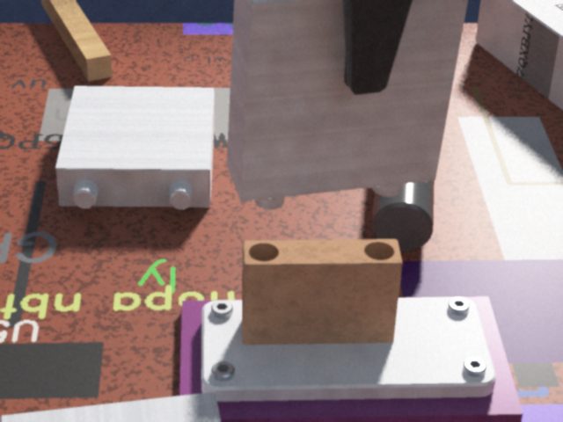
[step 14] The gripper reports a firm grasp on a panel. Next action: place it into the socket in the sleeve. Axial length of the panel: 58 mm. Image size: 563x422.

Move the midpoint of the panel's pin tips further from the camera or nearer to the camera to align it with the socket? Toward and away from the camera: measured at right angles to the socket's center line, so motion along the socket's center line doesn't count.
further
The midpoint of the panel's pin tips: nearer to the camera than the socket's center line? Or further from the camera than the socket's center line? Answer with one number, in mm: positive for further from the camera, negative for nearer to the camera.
-6
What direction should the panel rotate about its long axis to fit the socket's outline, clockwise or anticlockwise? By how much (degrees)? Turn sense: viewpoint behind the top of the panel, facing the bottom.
12.1 deg clockwise
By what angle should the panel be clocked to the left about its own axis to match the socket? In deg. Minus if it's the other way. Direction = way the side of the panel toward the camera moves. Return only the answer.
12.1
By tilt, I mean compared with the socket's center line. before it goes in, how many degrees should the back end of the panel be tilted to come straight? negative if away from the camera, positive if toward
-2.4°
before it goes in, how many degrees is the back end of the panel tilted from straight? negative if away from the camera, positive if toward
+2.4°
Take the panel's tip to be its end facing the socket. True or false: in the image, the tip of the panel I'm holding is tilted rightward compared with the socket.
False
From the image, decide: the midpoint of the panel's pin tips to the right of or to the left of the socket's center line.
right
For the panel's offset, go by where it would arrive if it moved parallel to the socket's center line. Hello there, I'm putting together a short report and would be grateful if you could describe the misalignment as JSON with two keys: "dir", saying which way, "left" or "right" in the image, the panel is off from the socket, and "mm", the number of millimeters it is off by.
{"dir": "right", "mm": 1}
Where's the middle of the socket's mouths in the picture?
[321, 251]
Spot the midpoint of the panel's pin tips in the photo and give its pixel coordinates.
[328, 195]
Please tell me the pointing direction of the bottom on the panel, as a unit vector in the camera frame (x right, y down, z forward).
[-0.07, 0.78, 0.62]
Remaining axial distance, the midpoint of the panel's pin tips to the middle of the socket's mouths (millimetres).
21 mm
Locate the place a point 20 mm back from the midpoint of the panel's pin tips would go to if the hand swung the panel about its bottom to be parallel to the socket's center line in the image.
[332, 125]
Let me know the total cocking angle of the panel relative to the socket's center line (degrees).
3.4
